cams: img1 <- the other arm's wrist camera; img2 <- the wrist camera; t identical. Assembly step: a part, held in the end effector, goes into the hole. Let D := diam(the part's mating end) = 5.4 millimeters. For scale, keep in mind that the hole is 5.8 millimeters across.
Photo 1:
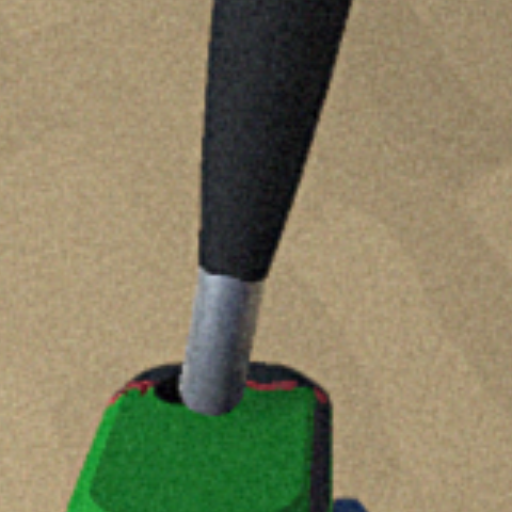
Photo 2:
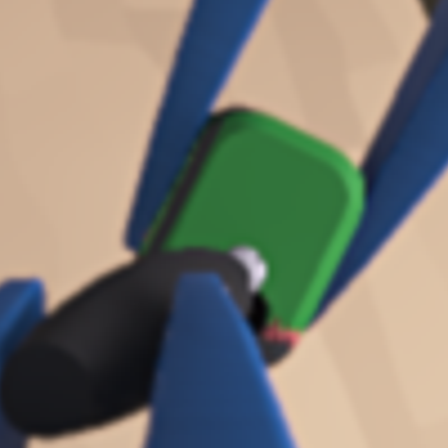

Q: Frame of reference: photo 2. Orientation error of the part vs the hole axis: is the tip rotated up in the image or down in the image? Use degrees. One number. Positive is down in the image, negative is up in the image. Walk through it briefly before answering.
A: Tip at x=241, y=270
50 mm back along its center line: x=160, y=320
If it were straight, that would be at x=291, y=360
The difference has a component of 39.1 px up in the image
At about 12.72 px/mm, that's 39.1 / 12.72 = 3.1 mm
Its back end leans asin(3.1 / 50) = 4° that way, so its tip points down in the image
Answer: 4
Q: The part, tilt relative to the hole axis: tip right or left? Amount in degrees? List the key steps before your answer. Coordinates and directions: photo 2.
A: Tip at x=241, y=270
50 mm back along its center line: x=160, y=320
If it were straight, that would be at x=291, y=360
The difference has a component of 130.3 px left
At about 12.68 px/mm, that's 130.3 / 12.68 = 10.3 mm
Its back end leans asin(10.3 / 50) = 12° that way, so its tip points right
Answer: right, 12 degrees
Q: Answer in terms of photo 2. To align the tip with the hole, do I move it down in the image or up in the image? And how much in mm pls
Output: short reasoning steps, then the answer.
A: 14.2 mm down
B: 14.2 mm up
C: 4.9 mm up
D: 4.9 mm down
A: Tip at x=241, y=270, hole at x=243, y=312
Gap along the axis ≈ 1.0 mm
Pushed straight in, it lands at x=240, y=269
Its miss has a component of 43.4 px up in the image
Scale that way ≈ 8.9 px/mm
Offset = 43.4 / 8.9 = 4.9 mm
Answer: D
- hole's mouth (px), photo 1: x=188, y=387
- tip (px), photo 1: x=209, y=402
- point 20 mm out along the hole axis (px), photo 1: x=170, y=172
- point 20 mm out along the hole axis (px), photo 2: x=259, y=346
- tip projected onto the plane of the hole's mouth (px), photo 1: x=210, y=412
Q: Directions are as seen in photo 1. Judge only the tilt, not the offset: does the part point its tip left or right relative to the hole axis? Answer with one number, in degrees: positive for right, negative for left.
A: -12
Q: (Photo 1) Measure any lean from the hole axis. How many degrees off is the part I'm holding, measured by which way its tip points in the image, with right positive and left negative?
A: -12°
